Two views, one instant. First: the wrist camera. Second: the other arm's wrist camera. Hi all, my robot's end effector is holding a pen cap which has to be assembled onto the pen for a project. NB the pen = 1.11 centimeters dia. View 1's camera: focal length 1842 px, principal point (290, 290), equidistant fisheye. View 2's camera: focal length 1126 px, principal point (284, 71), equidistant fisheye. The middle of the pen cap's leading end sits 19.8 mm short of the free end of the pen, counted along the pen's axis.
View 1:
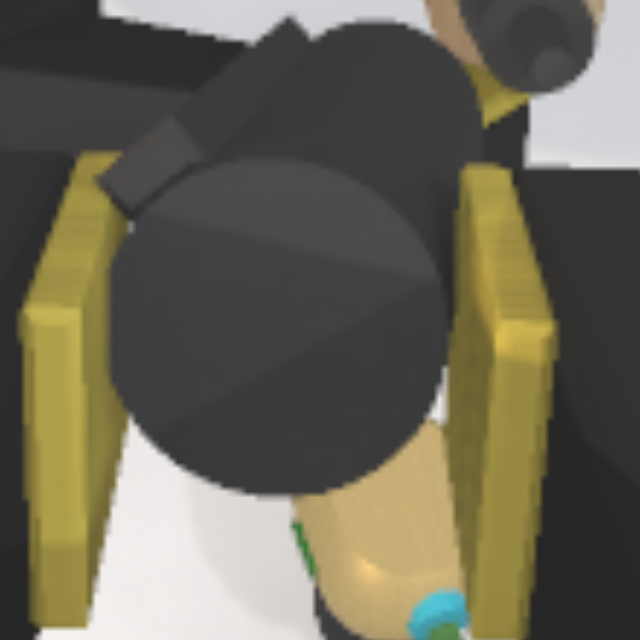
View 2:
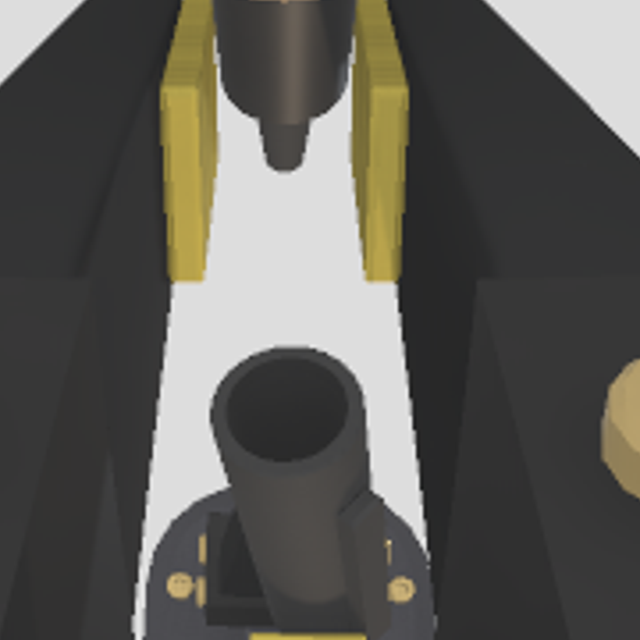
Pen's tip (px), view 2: (284, 157)

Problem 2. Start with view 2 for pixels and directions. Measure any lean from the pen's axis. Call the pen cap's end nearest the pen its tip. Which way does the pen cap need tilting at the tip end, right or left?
Right

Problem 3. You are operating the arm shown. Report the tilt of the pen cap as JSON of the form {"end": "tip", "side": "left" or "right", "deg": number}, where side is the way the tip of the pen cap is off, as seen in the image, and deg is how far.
{"end": "tip", "side": "left", "deg": 6}
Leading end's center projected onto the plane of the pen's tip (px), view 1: (367, 56)
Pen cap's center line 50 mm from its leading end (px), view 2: (324, 597)
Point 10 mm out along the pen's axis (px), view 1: (571, 102)

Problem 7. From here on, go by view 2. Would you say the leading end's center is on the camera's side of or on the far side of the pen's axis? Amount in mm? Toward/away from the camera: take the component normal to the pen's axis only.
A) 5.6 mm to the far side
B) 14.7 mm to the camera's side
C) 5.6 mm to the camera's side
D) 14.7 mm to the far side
B

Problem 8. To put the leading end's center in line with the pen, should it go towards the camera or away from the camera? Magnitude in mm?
Away, 14.7 mm
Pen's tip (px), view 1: (553, 69)
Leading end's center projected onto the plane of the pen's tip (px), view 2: (287, 307)

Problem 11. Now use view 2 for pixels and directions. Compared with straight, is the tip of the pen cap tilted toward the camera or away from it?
The tip is tilted 7° away from the camera.
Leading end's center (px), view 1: (375, 126)

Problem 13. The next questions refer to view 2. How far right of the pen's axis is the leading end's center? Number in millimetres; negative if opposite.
0.2

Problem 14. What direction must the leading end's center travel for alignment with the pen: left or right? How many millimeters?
Left, 0.2 mm
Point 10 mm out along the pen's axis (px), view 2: (284, 220)
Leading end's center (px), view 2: (286, 408)
